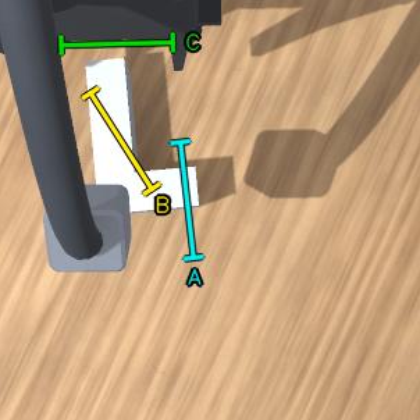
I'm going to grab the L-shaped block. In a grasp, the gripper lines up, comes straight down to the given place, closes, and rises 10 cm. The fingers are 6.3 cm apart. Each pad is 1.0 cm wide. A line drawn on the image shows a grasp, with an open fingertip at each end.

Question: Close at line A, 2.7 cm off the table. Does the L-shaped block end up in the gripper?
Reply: Yes.
